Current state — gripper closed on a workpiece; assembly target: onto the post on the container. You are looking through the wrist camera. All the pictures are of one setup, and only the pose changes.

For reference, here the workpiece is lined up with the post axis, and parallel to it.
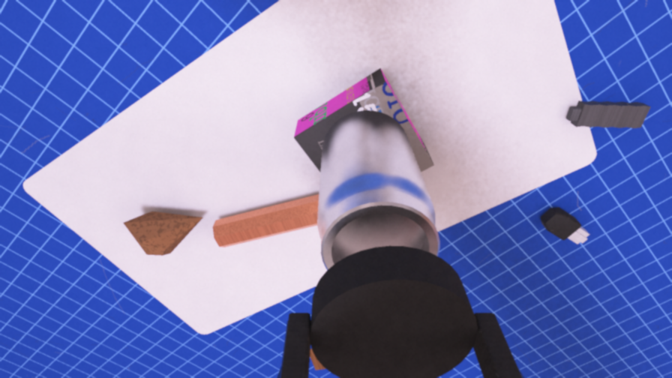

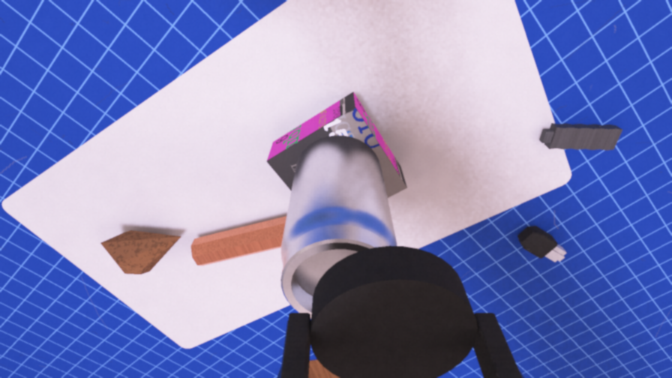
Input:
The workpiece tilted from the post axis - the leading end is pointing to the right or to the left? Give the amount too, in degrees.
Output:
0°
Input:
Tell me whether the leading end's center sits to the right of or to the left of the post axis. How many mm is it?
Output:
Right, 18 mm
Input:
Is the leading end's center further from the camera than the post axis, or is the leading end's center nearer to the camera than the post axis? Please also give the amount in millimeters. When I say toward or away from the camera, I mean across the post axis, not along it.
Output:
Nearer, 12 mm
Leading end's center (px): (387, 303)

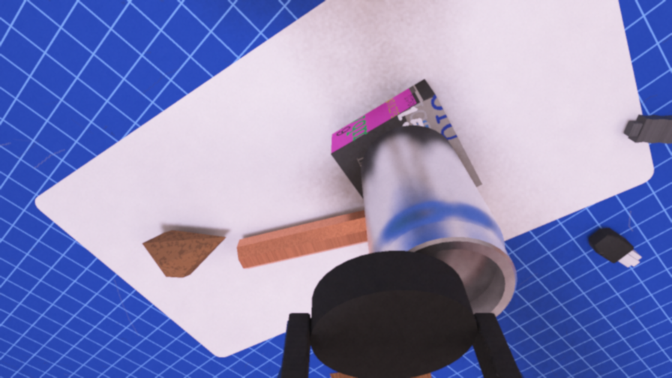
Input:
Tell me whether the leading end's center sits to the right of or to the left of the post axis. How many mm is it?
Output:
Left, 22 mm
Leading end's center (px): (387, 301)

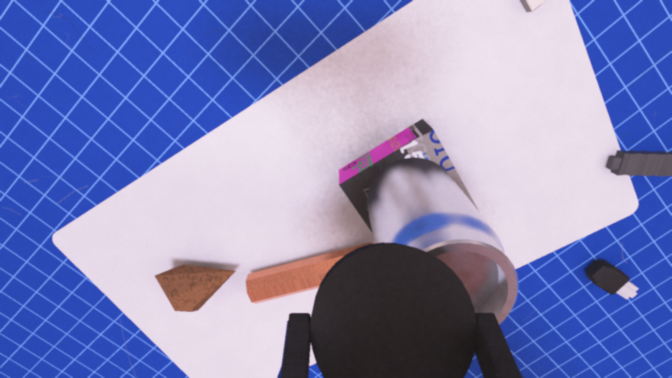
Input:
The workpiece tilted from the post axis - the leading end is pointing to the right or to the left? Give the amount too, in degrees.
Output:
Left, 9°
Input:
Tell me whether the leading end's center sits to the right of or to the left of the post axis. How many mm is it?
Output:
Left, 27 mm
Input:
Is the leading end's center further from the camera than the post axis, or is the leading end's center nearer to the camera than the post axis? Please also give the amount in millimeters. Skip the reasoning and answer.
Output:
Nearer, 10 mm
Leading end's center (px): (386, 317)

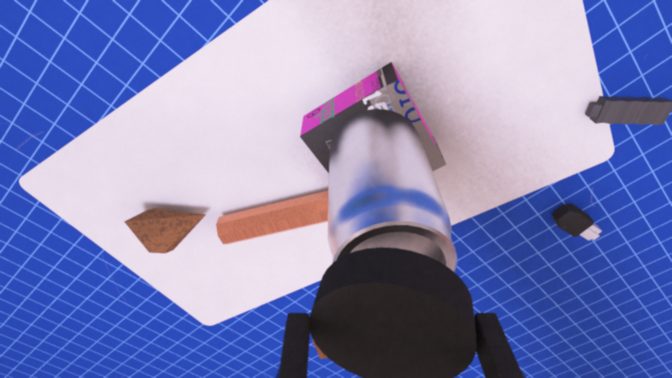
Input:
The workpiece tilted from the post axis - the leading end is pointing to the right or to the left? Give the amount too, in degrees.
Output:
Right, 12°
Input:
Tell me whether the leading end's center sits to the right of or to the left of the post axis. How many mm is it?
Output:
Left, 2 mm
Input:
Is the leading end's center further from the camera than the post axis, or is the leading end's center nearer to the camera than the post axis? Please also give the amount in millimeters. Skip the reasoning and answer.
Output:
Nearer, 3 mm
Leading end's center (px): (393, 302)

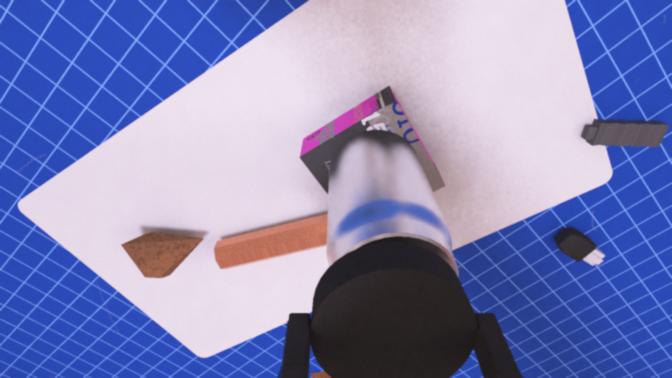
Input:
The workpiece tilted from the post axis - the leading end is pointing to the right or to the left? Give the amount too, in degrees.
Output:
Left, 1°
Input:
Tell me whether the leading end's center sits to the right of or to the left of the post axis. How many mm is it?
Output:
Left, 4 mm
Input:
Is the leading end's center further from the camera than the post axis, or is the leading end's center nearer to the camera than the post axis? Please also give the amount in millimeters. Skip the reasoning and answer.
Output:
Nearer, 3 mm
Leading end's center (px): (387, 305)
